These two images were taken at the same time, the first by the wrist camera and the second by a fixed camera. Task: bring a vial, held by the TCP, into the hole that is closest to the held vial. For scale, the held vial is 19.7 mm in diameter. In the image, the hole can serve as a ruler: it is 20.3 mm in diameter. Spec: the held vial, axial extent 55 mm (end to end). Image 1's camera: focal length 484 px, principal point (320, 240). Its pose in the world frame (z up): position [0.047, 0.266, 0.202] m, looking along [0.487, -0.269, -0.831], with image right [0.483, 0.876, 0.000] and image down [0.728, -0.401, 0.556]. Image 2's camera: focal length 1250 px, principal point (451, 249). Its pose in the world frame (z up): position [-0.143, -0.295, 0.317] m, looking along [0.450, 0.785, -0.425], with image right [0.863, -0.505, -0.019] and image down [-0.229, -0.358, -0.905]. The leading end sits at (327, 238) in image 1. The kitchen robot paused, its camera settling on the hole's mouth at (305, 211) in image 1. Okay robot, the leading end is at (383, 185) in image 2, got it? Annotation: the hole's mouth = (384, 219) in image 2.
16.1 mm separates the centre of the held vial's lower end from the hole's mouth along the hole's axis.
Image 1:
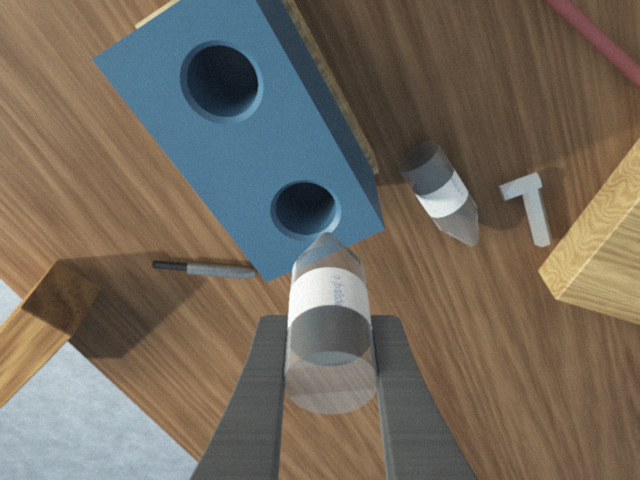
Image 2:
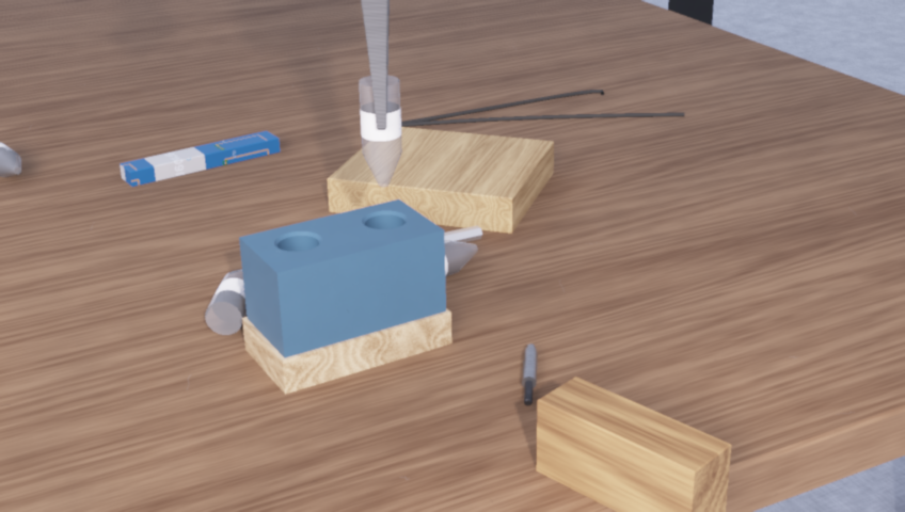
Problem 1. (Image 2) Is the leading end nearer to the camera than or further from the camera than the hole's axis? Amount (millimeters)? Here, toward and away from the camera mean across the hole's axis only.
7.0 mm further
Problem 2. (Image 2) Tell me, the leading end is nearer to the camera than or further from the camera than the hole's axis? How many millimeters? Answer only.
7.0 mm further
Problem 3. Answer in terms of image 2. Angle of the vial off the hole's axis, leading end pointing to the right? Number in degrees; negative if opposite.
0
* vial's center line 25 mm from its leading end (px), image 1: (328, 292)
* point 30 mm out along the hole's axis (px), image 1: (303, 266)
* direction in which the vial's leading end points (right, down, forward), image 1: [0.00, -0.56, 0.83]
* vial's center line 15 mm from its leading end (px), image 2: (382, 157)
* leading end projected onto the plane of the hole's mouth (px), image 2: (385, 214)
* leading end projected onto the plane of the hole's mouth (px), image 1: (326, 211)
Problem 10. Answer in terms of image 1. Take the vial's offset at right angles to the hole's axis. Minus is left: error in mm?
7.0 mm
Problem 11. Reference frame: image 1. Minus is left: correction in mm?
-7.0 mm
